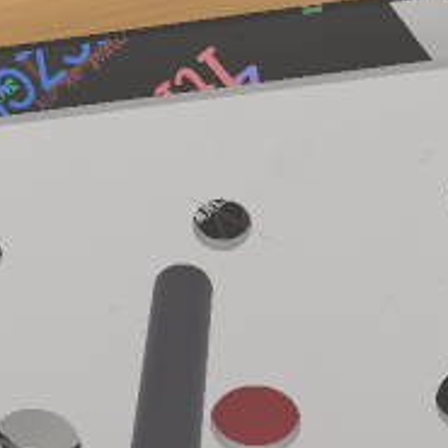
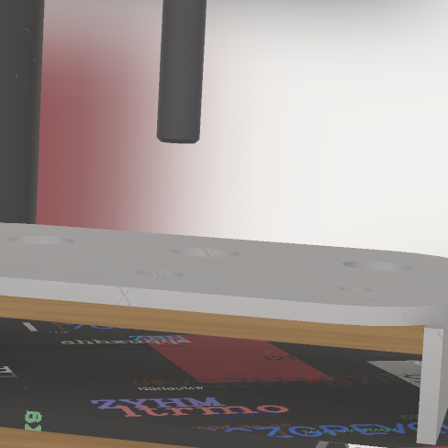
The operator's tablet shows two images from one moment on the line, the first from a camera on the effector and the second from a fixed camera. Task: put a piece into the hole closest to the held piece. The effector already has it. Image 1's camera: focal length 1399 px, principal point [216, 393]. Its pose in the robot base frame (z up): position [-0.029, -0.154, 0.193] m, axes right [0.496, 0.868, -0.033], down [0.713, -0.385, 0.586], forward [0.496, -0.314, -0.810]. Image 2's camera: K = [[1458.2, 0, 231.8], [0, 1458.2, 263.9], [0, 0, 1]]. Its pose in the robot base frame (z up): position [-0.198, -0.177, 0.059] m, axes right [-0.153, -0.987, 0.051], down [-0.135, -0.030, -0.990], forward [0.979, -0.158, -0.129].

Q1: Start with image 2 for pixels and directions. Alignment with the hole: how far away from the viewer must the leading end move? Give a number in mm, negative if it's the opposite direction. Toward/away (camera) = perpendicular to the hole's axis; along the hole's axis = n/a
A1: +5

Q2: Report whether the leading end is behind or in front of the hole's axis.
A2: In front

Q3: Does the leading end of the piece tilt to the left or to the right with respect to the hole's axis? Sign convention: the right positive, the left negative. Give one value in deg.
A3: 0

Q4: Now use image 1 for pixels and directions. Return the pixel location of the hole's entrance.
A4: [221, 225]

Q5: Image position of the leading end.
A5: [183, 286]

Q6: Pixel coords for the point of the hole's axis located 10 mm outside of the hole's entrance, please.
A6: [219, 262]

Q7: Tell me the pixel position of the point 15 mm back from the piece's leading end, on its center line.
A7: [175, 356]

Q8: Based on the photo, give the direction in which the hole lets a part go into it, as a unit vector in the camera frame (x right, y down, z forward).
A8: [0.03, -0.59, 0.81]

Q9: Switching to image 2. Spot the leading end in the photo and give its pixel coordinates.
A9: [177, 142]

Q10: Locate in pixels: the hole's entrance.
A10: [160, 273]

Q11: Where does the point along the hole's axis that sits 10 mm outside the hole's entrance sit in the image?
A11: [162, 216]

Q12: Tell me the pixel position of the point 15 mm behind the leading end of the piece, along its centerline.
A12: [182, 51]

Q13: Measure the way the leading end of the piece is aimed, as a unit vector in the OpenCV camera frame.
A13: [-0.05, 0.99, 0.13]

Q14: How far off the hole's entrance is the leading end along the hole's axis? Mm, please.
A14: 23 mm

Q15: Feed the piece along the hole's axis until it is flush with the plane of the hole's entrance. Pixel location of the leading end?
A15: [171, 278]

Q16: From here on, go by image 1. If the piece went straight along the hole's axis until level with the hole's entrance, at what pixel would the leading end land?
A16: [192, 196]

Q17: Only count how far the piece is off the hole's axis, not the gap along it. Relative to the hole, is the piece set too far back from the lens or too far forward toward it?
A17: Too far forward toward the lens, 4 mm.

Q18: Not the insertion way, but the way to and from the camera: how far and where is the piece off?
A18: 4 mm too close to the camera
